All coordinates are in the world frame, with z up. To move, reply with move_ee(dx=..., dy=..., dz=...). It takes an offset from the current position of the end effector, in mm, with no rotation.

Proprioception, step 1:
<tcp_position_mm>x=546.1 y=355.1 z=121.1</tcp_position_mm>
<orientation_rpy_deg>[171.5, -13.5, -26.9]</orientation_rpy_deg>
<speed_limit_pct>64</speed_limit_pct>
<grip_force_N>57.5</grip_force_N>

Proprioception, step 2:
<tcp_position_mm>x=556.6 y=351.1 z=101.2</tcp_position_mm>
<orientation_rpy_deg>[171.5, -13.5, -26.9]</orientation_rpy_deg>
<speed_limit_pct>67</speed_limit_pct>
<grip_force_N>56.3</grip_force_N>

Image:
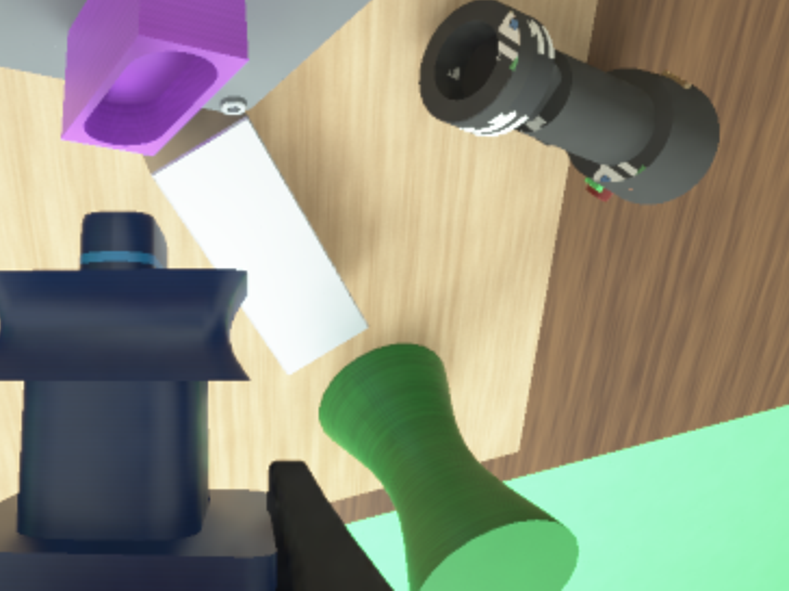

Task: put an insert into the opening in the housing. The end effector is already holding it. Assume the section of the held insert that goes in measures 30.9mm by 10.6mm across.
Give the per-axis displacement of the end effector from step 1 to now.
x=10.5 y=-4.0 z=-19.9
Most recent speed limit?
67%
